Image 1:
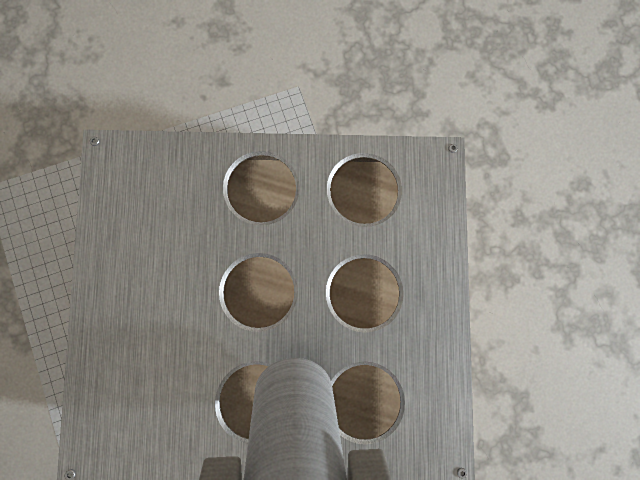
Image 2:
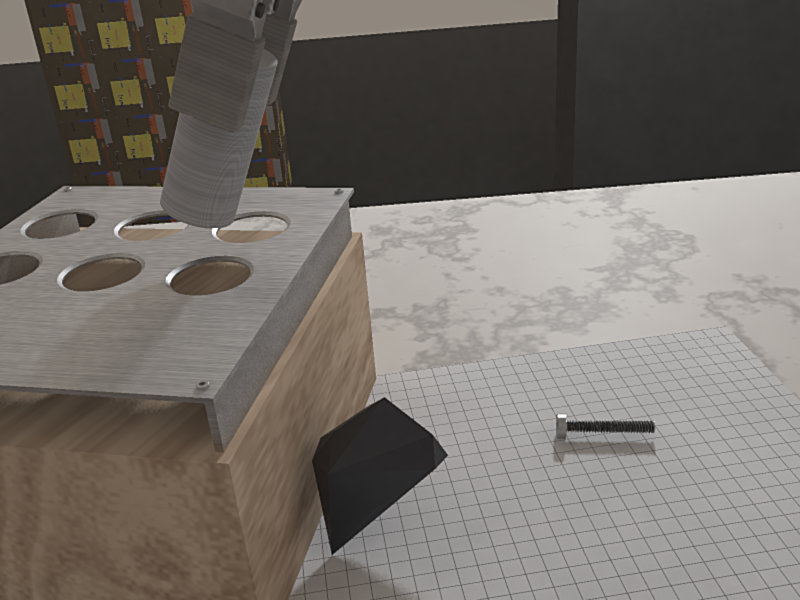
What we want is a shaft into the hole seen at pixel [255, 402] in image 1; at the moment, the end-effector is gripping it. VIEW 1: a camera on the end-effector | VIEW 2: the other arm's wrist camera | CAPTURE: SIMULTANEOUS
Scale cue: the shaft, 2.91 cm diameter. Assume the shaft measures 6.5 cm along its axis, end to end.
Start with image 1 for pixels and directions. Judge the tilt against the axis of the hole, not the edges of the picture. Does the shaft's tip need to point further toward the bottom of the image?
Yes

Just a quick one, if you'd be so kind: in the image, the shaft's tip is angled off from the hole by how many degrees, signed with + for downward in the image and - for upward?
-23°

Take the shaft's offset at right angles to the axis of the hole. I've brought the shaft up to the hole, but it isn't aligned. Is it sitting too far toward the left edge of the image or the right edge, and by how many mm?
The right edge, 16.5 mm

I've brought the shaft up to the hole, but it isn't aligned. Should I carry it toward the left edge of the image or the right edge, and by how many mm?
The left edge, 16.5 mm

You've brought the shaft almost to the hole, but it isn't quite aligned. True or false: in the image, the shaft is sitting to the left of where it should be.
False

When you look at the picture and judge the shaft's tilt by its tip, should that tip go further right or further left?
The tip should go further right.

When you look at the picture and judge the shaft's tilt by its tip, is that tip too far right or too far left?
The tip is too far left.

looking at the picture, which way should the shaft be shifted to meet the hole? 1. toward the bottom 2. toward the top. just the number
1
